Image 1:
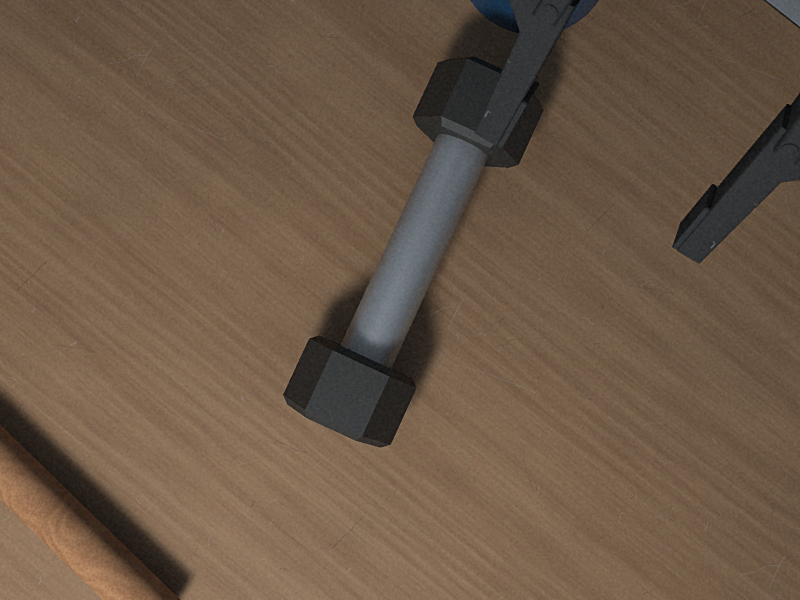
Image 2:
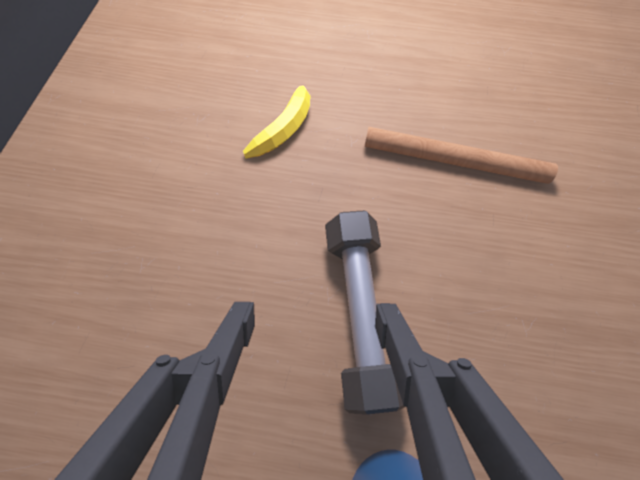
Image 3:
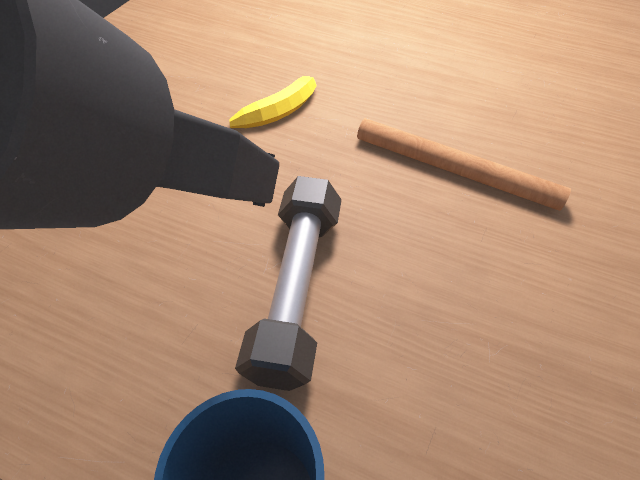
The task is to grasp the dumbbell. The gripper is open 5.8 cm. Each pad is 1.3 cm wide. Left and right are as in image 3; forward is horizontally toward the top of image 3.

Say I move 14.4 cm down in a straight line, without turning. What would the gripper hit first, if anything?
The dumbbell
